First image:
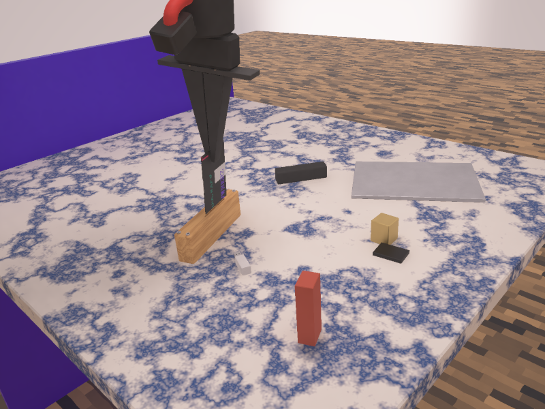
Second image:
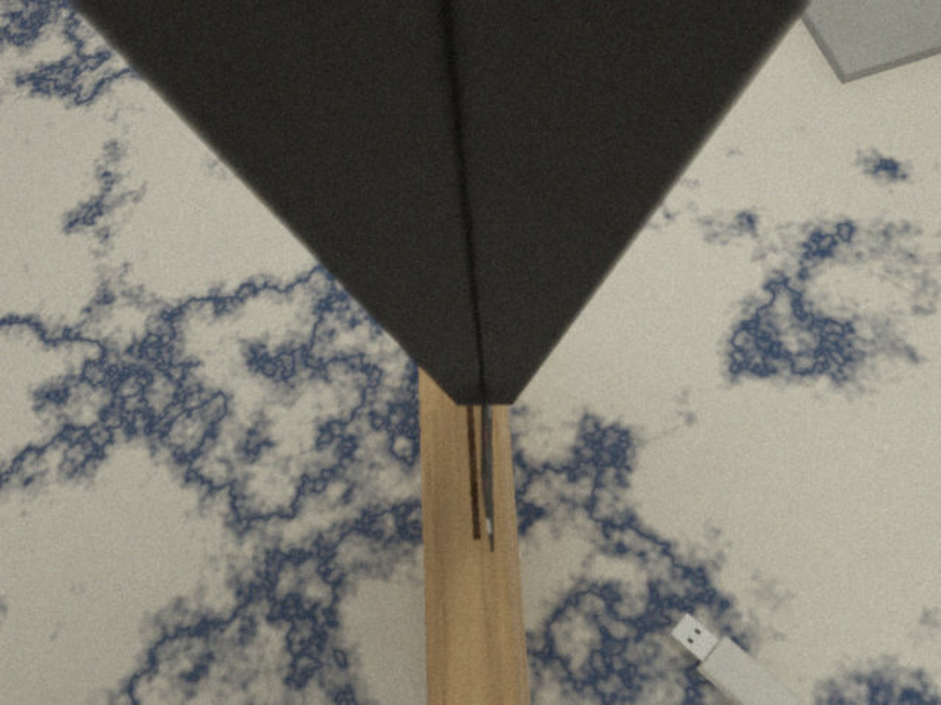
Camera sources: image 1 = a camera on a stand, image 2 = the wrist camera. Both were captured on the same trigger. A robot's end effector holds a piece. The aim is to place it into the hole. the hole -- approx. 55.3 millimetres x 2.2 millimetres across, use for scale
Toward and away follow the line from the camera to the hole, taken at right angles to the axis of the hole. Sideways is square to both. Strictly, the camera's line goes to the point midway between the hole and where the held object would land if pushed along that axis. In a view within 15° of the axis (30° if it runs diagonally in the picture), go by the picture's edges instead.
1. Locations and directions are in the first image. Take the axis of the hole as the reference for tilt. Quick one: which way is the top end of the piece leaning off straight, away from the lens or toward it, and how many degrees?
Toward the lens, 6°
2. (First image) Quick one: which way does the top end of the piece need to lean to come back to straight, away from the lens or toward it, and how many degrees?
Away from the lens, 6°
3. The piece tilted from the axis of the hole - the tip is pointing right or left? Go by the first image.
Left
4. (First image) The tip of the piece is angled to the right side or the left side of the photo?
It is angled to the left side.
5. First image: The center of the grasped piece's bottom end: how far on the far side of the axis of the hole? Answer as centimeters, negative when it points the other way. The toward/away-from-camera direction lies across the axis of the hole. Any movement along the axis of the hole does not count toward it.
-0.9
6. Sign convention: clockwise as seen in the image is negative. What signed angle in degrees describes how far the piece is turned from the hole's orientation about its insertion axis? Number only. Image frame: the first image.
-3
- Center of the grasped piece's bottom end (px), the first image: [216, 204]
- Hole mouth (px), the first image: [214, 207]
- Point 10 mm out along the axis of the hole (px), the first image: [214, 200]
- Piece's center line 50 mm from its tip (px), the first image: [214, 172]
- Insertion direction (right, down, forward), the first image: [0.07, 0.88, 0.46]
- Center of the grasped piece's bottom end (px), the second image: [491, 457]
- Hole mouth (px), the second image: [472, 448]
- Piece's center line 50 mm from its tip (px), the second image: [487, 405]
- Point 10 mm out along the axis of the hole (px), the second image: [466, 438]
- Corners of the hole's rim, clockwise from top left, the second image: [464, 367], [470, 366], [480, 539], [473, 539]
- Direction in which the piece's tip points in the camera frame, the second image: [0.04, 0.37, 0.93]
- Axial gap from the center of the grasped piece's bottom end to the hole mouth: 0.8 cm
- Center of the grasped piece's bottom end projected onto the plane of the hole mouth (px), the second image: [495, 465]
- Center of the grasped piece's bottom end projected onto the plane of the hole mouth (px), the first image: [217, 209]
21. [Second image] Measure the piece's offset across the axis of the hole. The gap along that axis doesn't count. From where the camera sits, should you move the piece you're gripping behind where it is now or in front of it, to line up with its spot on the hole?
Behind
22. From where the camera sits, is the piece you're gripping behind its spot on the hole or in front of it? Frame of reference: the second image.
In front
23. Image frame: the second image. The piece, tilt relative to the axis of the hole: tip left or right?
Left
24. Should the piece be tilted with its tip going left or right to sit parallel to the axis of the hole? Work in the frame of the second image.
Right
